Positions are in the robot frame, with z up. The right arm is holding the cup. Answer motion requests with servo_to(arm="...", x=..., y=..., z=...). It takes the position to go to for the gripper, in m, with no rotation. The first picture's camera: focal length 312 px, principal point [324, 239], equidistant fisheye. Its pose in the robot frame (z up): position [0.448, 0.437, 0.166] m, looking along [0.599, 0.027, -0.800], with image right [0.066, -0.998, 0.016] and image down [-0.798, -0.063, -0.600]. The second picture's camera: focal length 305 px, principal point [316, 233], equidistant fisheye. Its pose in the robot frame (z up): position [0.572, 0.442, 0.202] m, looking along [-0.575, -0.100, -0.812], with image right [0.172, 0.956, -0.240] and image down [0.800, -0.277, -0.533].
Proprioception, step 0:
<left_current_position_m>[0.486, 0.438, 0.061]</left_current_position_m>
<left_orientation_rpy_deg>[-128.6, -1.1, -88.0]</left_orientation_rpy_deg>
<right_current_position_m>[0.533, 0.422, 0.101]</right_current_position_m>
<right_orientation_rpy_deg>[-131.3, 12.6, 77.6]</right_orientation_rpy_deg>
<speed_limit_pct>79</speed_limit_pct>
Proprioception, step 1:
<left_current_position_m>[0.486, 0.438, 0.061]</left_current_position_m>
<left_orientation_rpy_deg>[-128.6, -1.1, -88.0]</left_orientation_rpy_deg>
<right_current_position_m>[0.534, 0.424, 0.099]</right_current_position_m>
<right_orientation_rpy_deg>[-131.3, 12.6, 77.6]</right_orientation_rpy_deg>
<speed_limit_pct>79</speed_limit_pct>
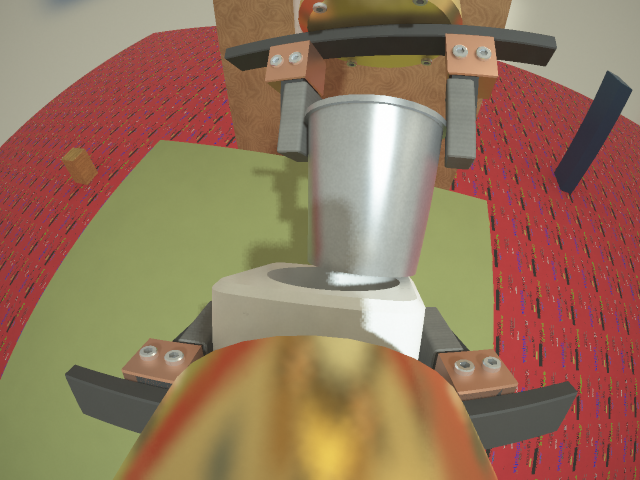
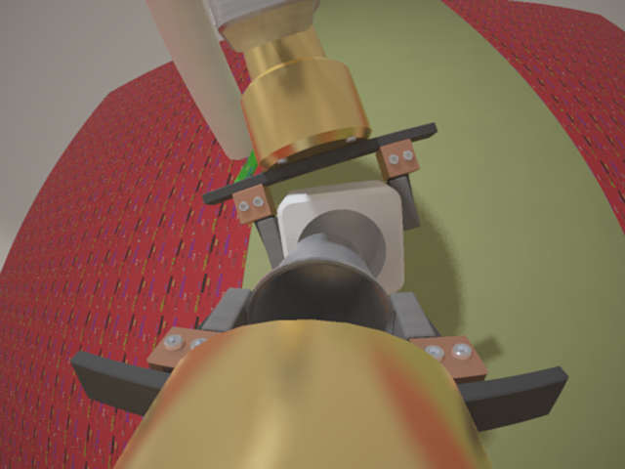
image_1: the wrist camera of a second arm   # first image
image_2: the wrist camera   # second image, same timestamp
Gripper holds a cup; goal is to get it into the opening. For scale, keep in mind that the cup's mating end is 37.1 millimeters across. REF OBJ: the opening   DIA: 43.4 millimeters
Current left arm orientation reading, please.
[-128.6, -1.1, -88.0]

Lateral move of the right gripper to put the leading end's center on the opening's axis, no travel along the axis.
servo_to(arm="right", x=0.531, y=0.433, z=0.103)

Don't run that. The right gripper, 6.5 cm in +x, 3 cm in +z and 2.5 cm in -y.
servo_to(arm="right", x=0.599, y=0.399, z=0.129)
